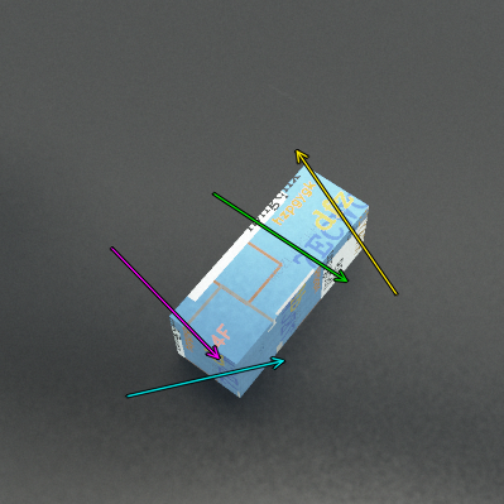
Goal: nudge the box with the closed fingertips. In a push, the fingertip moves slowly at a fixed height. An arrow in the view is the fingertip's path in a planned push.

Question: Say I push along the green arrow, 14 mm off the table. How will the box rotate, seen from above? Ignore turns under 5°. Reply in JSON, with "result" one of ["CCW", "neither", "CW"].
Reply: {"result": "CW"}
